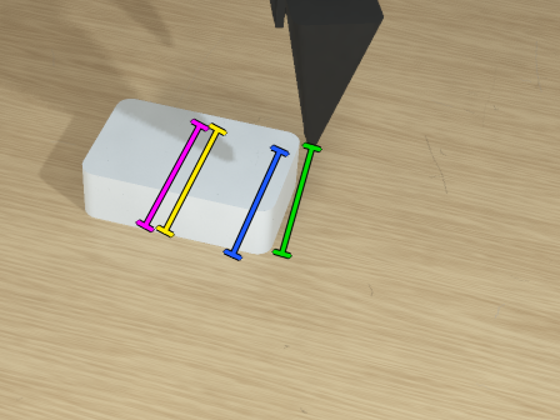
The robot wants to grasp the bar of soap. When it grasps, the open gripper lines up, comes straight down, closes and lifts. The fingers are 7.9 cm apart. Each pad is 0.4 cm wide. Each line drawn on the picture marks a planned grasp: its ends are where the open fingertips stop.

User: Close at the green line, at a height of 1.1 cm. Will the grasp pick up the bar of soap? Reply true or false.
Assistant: false
